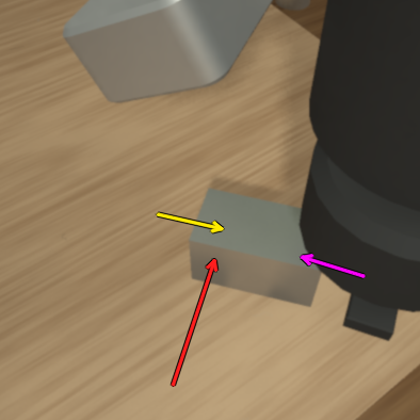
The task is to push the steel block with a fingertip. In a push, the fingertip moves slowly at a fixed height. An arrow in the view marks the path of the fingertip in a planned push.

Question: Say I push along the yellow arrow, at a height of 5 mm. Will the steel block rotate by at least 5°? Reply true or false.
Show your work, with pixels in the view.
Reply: The push goes from [158, 214] to [221, 228].
In the view, it goes mostly right.
The center of mass is at [259, 247]. Projected to the push's height, it's at [258, 260].
The push's line passes above the center of mass.
Pushing right, above the center of mass, turns it clockwise.
Answer: true
